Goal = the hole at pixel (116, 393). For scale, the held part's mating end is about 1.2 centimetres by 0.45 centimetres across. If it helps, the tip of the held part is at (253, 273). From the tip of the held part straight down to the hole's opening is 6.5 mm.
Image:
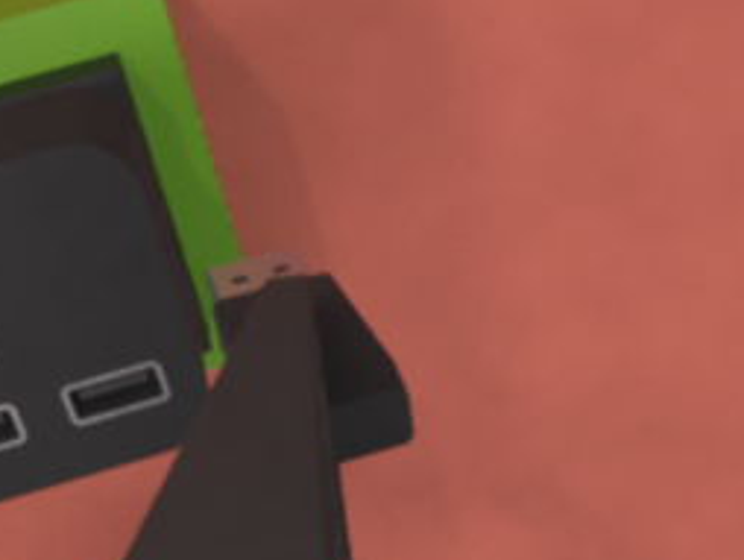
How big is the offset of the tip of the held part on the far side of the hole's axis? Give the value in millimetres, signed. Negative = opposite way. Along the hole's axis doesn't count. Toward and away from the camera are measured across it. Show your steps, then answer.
Tip at (253, 273), hole at (116, 393)
Gap along the axis ≈ 6.5 mm
Pushed straight in, it lands at (247, 253)
Its miss has a component of 120.4 px to the near side
Scale that way ≈ 6.67 px/mm
Offset = 120.4 / 6.67 = 18.1 mm
Answer: -18.1
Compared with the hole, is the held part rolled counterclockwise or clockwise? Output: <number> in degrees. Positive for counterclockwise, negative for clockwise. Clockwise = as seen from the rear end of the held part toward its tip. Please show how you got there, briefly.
Across its tip, its midline runs from (207, 284) to (298, 261)
Matched to the hole, that would run from (208, 288) to (297, 257)
So it's rolled about 5° clockwise
Answer: -5
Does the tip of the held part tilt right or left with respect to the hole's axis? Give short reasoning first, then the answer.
Tip at (253, 273)
30 mm back along its center line: (316, 380)
If it were straight, that would be at (285, 385)
The difference has a component of 31.9 px right
At about 9.27 px/mm, that's 31.9 / 9.27 = 3.4 mm
Its rear end leans asin(3.4 / 30) = 7° that way, so its tip points left
Answer: left
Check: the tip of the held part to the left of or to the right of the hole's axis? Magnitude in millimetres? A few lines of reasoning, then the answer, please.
Tip at (253, 273), hole at (116, 393)
Gap along the axis ≈ 6.5 mm
Pushed straight in, it lands at (247, 253)
Its miss has a component of 150.7 px right
Scale that way ≈ 7.48 px/mm
Offset = 150.7 / 7.48 = 20.1 mm
Answer: right, 20.1 mm
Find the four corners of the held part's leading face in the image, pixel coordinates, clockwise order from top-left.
(204, 269), (295, 245), (300, 277), (211, 300)
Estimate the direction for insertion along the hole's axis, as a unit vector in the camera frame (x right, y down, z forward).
[-0.18, -0.47, 0.86]
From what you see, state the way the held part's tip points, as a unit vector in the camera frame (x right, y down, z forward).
[-0.30, -0.45, 0.84]
